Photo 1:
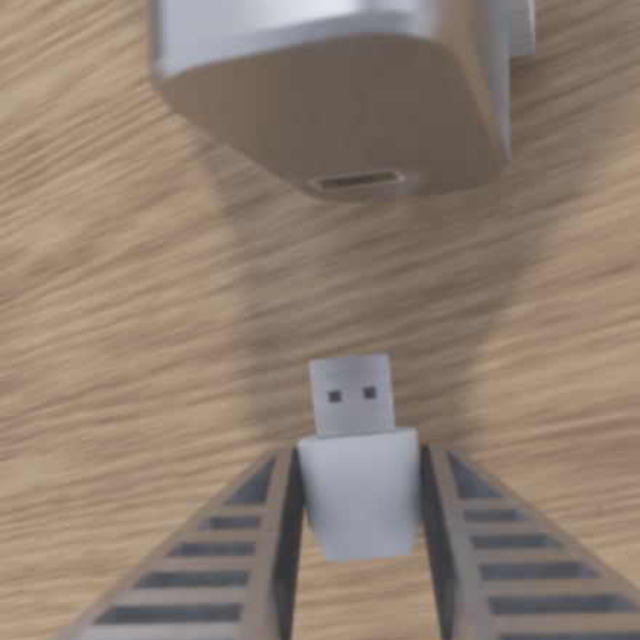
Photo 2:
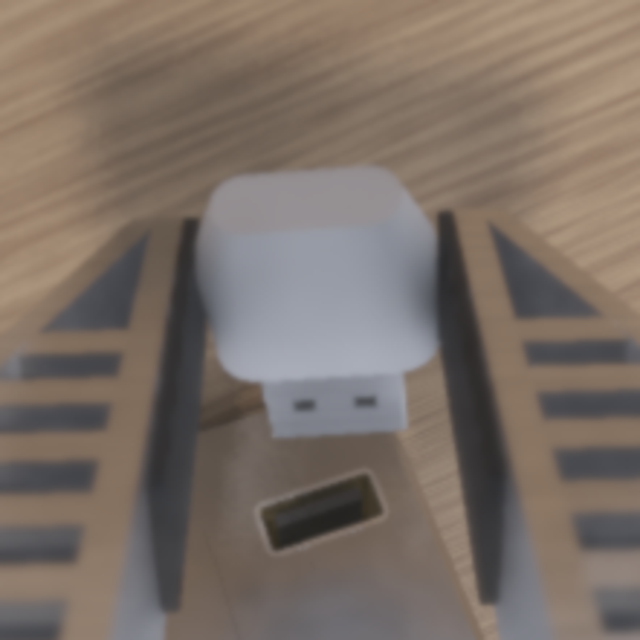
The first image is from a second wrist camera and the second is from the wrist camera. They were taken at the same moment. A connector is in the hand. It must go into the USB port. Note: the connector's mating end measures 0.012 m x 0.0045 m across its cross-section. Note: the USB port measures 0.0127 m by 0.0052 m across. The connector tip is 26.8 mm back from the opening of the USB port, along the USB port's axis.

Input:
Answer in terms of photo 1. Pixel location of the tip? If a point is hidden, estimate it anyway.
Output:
(348, 356)

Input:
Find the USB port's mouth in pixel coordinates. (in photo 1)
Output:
(356, 180)

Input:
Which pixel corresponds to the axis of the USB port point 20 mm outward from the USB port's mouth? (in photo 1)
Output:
(360, 312)

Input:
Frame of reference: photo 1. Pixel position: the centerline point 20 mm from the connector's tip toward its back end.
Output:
(361, 483)

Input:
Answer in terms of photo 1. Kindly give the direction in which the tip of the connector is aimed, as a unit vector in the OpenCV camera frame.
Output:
[-0.10, -0.99, -0.13]

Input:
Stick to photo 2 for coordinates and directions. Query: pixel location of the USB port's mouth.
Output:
(321, 511)

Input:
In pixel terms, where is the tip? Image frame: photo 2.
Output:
(339, 412)

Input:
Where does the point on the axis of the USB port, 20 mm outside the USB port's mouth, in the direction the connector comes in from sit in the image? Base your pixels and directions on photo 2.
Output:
(318, 430)

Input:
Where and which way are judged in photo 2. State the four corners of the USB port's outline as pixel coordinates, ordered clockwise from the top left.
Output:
(257, 508), (368, 471), (385, 514), (272, 553)

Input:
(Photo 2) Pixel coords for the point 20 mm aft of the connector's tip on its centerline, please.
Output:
(319, 288)

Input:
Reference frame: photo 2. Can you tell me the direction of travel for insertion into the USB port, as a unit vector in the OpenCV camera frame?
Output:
[0.03, 0.60, 0.80]

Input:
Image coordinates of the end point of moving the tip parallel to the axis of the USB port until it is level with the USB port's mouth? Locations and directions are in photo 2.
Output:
(340, 524)

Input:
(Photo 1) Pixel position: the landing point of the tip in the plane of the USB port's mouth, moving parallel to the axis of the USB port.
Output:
(343, 177)

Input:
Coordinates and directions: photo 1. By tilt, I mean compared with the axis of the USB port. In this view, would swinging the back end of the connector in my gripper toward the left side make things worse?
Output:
No

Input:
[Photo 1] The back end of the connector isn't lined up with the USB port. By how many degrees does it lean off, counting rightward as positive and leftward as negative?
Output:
+4°

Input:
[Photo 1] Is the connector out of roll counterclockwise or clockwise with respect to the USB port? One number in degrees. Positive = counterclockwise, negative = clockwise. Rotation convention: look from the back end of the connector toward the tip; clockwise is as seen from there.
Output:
-18

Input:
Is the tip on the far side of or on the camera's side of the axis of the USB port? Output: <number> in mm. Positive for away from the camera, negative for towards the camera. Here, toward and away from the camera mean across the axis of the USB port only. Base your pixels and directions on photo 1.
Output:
-1.5

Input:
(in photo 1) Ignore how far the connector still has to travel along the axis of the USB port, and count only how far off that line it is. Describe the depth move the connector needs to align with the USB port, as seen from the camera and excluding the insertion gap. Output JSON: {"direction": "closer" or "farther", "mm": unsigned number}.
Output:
{"direction": "farther", "mm": 1.5}

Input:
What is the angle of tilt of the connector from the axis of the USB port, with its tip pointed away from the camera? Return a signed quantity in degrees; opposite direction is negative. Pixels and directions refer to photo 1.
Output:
-3
